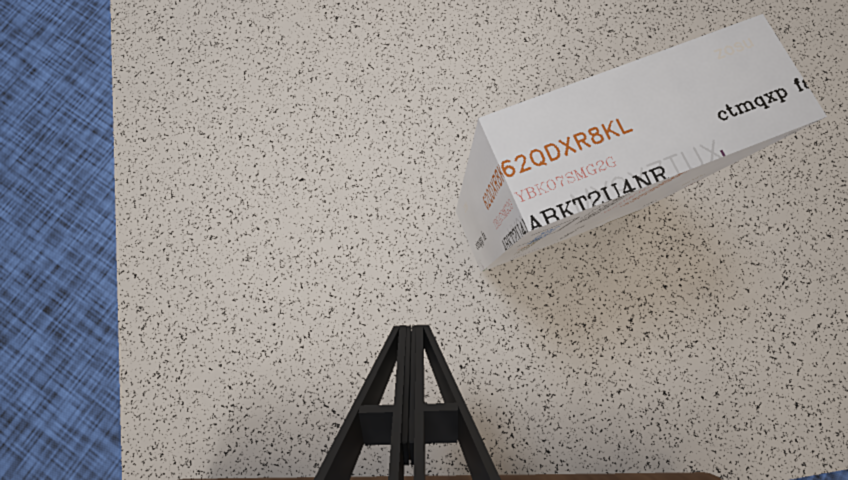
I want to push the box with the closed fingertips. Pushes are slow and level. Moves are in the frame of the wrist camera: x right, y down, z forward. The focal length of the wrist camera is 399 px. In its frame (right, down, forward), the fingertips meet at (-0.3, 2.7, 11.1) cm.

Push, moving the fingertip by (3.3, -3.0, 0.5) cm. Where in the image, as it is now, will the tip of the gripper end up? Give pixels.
(524, 227)

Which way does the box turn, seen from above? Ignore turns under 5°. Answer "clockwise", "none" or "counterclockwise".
none
